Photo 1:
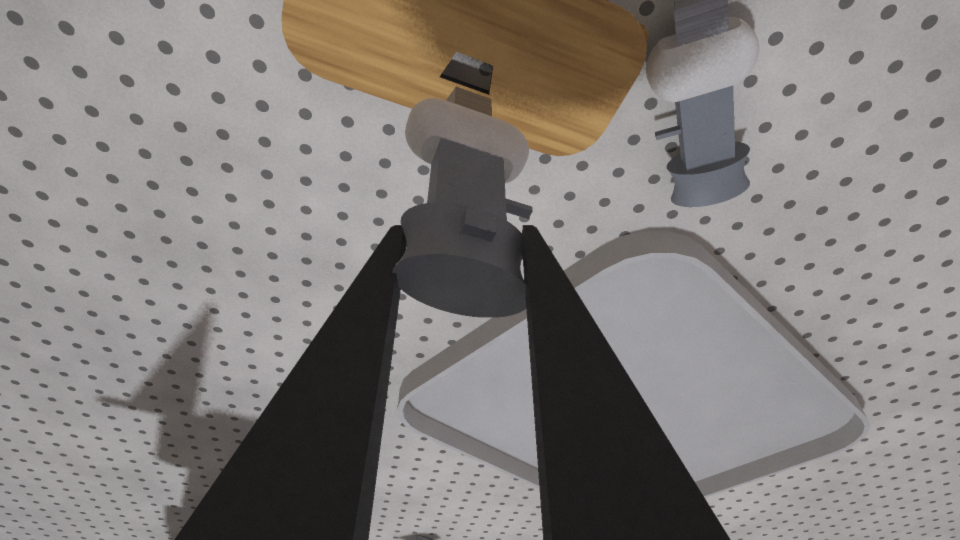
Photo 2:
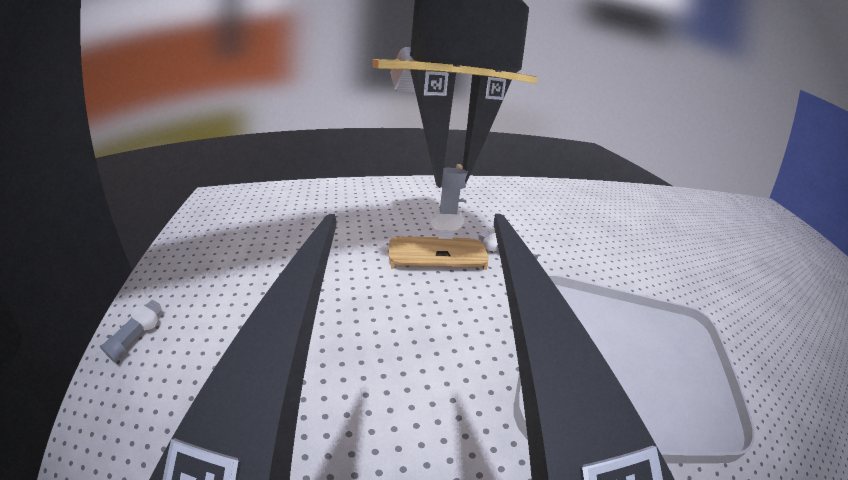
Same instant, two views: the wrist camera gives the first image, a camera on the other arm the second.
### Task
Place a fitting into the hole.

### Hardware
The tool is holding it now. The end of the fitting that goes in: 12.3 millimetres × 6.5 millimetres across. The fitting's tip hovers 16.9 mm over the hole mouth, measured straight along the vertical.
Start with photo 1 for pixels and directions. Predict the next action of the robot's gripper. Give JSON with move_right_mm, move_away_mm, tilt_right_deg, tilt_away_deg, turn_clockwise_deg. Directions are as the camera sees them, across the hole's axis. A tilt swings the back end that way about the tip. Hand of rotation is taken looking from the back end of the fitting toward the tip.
{"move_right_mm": -0.1, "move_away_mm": 0.2, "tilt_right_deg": 0, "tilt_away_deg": 0, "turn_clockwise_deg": 0}
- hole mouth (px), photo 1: [469, 72]
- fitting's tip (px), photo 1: [468, 103]
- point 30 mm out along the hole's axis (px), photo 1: [467, 133]
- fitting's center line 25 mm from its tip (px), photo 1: [467, 162]
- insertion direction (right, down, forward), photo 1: [0.00, -0.70, 0.71]
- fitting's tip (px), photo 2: [444, 237]
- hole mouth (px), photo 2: [442, 253]
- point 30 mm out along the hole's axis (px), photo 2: [446, 224]
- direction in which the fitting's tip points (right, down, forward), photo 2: [-0.08, 0.85, 0.52]
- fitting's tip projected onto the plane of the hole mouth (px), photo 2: [442, 253]
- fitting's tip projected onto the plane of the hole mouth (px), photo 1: [469, 72]
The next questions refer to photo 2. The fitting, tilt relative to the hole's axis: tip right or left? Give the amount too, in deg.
0°
